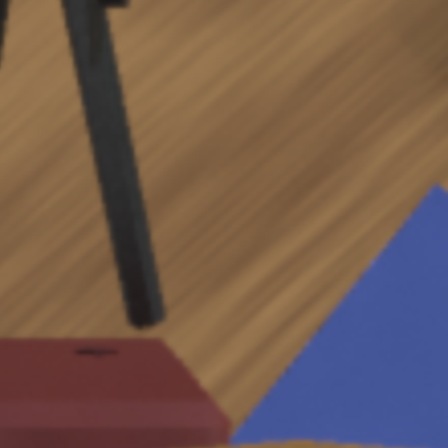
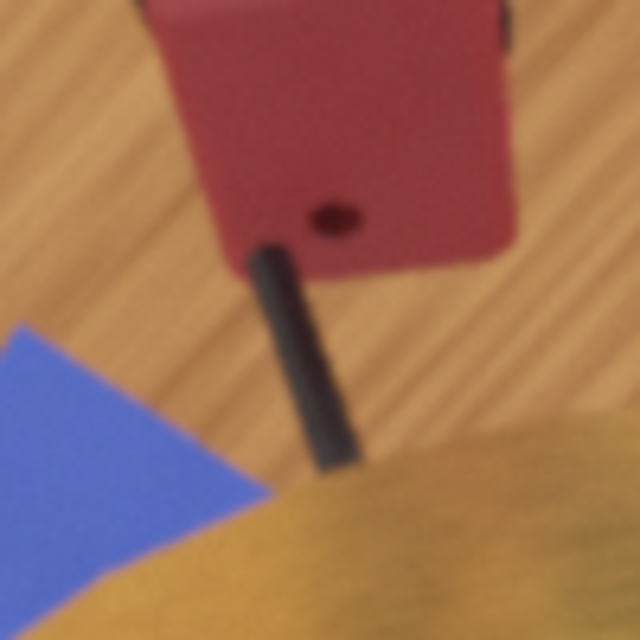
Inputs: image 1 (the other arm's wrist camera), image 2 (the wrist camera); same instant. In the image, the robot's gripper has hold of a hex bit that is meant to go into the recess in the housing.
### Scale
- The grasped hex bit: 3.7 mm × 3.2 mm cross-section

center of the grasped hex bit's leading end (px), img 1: [147, 323]
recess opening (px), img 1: [95, 350]
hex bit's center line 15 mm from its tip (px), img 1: [114, 160]
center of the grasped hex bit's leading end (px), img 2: [268, 257]
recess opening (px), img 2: [335, 222]
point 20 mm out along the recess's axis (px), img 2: [338, 459]
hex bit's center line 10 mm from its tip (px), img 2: [303, 358]
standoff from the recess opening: 2.6 mm
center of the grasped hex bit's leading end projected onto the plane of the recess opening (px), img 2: [268, 229]
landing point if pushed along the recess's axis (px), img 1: [146, 351]

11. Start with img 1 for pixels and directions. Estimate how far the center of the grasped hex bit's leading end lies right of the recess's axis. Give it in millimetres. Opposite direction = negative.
+4.7

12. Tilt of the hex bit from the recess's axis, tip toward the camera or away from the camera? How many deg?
away, 6°

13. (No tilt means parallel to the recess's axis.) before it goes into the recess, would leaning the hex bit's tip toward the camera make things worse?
no

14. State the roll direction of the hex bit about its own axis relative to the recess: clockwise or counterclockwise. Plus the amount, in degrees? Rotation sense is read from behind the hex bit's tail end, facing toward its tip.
Unclear from this view: probably between 22° clockwise and 21° counterclockwise. A closer look or another angle would help.

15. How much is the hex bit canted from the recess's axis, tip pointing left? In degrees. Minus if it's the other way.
-14

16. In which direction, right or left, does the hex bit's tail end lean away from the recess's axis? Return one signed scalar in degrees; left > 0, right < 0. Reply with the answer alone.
+14
